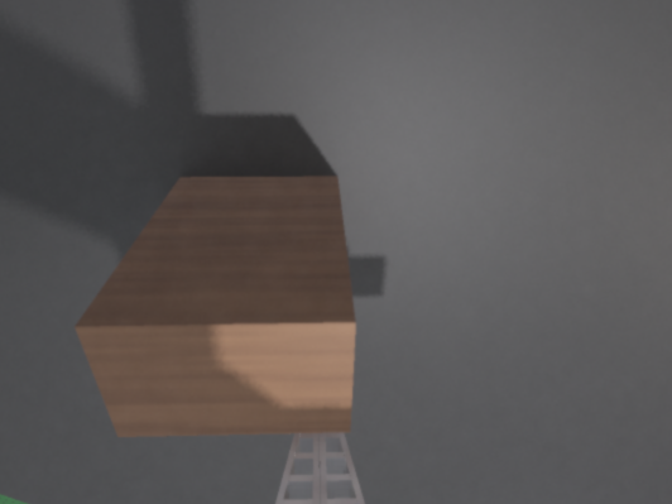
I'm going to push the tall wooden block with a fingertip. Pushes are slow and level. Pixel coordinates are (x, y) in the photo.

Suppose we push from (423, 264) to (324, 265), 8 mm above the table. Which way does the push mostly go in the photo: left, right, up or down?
left

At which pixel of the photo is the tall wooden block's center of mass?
(249, 281)

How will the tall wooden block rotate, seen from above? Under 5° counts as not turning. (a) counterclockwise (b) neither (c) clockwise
c
